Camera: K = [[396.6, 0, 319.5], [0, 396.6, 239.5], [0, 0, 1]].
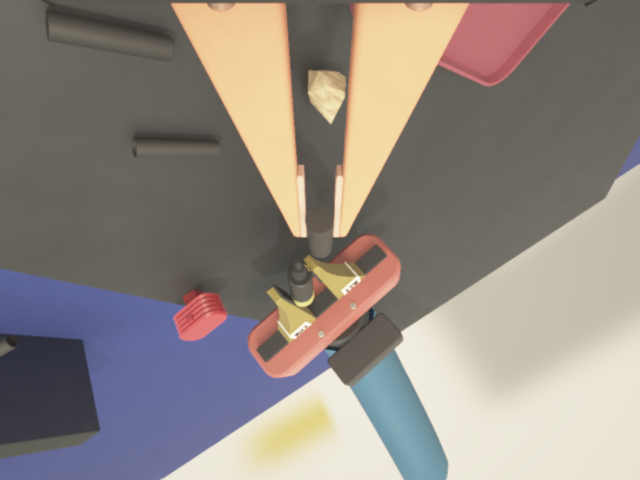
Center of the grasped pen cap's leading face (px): (320, 247)
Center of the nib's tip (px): (297, 261)
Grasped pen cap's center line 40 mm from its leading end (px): (319, 223)
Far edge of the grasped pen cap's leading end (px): (319, 236)
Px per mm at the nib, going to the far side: 1.8
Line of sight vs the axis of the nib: 22°
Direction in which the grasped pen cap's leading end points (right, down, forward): [0.01, 0.24, 0.97]
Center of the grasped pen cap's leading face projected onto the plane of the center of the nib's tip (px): (320, 255)
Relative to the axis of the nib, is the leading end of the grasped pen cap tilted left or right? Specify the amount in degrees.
Right, 1°
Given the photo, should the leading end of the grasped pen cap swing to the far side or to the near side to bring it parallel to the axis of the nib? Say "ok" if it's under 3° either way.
Near side
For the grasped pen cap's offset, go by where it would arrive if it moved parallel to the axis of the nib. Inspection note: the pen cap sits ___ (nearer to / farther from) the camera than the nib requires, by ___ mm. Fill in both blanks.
Farther from, 2.6 mm
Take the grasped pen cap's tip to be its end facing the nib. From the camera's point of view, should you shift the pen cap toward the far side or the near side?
The near side
